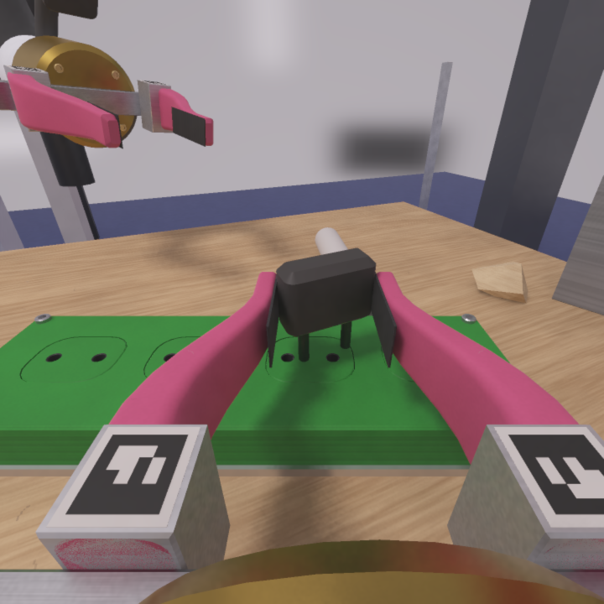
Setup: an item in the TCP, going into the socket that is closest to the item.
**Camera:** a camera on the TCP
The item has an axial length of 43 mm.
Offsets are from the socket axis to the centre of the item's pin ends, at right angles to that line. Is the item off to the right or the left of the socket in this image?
The right

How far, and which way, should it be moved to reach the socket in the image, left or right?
6.2 mm left

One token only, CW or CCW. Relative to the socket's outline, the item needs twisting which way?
CW

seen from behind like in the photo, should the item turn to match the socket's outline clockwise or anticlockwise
clockwise

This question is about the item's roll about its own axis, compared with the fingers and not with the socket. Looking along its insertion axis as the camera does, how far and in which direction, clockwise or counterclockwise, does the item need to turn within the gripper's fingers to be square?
It needs to turn 23.7° clockwise in the fingers.

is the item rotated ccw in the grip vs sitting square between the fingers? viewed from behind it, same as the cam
yes

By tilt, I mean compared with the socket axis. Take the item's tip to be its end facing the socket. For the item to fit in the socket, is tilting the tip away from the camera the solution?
No

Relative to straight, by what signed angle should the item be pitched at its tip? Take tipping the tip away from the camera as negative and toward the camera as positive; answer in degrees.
+2.8°
